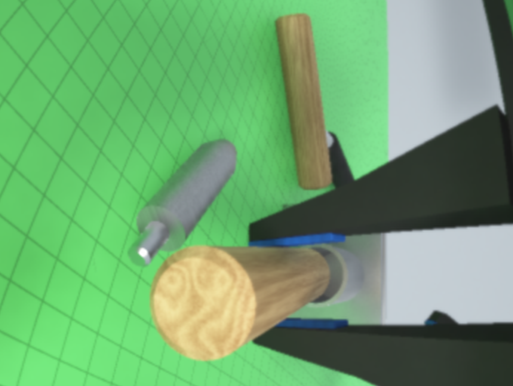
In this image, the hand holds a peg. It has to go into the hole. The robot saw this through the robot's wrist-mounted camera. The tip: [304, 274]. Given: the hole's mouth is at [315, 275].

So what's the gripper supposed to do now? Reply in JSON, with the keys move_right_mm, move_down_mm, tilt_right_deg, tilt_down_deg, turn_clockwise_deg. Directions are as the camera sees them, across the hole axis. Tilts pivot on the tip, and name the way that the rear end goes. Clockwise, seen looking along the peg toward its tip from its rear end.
{"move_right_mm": 0.7, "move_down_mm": 0.2, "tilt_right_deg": -6, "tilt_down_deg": -3, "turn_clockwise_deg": 0}
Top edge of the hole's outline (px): [315, 247]
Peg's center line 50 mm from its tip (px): [259, 286]
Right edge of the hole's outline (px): [343, 275]
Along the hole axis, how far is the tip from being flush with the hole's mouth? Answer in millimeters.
Hard to tell from nearly end-on: probably 9 to 25 mm. A side view would settle it.
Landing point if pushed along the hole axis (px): [313, 274]
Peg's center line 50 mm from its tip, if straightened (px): [237, 272]
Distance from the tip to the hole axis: 0.7 mm
